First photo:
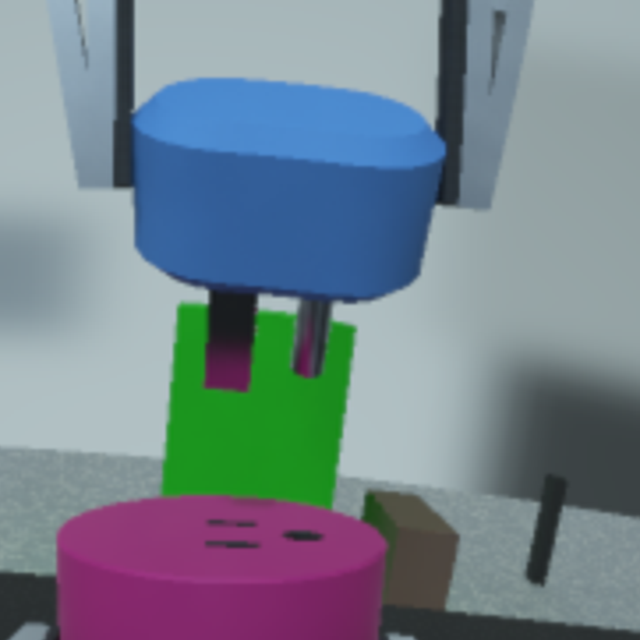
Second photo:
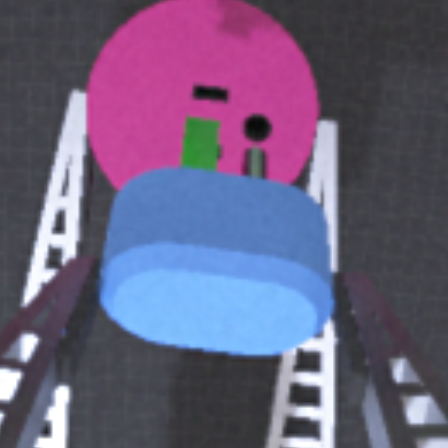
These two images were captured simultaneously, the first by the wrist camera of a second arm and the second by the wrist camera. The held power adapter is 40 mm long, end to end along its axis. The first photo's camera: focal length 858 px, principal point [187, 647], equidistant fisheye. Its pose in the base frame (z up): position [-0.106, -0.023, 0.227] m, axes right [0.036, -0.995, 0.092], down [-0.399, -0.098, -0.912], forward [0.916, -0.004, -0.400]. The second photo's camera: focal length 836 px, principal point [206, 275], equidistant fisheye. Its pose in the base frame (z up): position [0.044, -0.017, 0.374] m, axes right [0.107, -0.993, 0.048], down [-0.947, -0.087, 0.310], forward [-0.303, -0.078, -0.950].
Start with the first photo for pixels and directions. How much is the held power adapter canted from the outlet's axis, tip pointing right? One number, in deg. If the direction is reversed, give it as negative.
-4
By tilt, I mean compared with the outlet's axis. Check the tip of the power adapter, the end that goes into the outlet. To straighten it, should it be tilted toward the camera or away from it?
Toward the camera
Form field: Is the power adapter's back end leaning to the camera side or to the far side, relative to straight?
The back end leans 32° to the camera side.
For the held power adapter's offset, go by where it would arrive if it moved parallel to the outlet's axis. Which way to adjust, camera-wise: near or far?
Far.
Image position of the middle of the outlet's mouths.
[265, 534]
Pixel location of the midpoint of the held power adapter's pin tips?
[265, 366]
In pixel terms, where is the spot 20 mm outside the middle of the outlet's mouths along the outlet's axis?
[270, 404]
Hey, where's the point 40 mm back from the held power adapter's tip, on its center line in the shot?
[291, 103]
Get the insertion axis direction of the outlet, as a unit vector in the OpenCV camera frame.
[-0.01, 0.92, 0.38]
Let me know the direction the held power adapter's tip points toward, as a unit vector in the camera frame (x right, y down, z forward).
[-0.02, 0.58, 0.81]
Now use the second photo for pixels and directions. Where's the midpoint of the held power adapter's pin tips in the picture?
[224, 150]
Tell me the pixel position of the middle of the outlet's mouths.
[230, 124]
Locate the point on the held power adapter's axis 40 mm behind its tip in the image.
[215, 314]
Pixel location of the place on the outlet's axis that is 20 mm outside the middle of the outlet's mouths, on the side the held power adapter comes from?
[230, 135]
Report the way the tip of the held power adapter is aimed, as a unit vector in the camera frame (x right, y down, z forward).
[0.05, -0.75, 0.66]
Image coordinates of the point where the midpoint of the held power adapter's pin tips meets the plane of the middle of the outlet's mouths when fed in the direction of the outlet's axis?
[225, 134]
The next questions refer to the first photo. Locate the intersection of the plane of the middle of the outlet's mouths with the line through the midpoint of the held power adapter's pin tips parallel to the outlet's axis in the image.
[259, 538]
